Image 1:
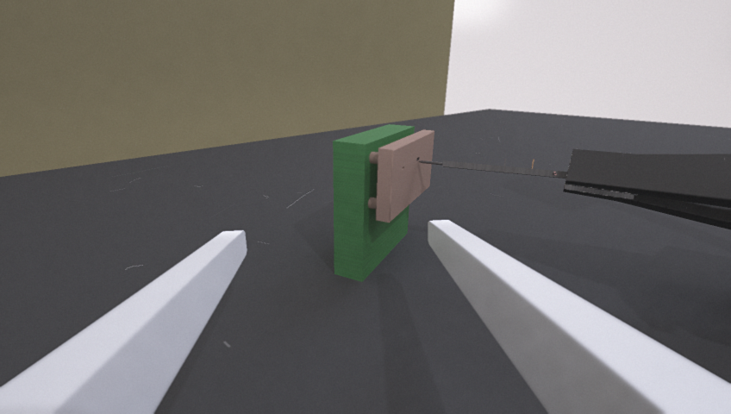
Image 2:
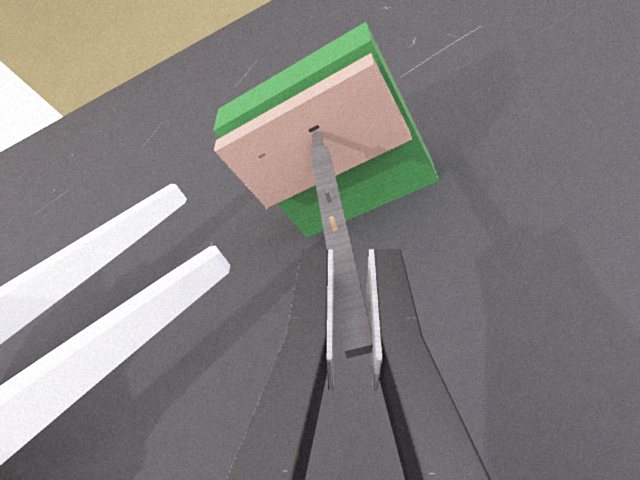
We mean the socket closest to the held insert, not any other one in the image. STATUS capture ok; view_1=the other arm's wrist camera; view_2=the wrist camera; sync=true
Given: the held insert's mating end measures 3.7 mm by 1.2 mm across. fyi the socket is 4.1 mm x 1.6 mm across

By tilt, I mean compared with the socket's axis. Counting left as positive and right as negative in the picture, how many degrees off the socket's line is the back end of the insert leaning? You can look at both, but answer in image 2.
-4°

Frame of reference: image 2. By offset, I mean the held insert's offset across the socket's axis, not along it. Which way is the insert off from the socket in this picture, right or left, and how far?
Right, 1 mm

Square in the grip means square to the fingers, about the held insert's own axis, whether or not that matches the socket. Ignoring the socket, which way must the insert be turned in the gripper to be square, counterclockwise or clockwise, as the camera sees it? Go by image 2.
It must be turned clockwise in the gripper.

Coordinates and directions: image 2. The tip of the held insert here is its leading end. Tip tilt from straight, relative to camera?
3° away from the camera.

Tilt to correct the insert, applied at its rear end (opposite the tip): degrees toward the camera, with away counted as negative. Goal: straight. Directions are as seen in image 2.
-3°

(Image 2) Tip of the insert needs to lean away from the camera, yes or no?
No

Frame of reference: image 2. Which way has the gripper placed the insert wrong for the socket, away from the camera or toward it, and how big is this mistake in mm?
Away from the camera, 1 mm.

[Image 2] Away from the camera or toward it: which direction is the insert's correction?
Toward the camera.

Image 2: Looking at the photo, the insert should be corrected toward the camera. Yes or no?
Yes

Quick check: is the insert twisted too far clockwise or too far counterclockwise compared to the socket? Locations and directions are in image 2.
clockwise
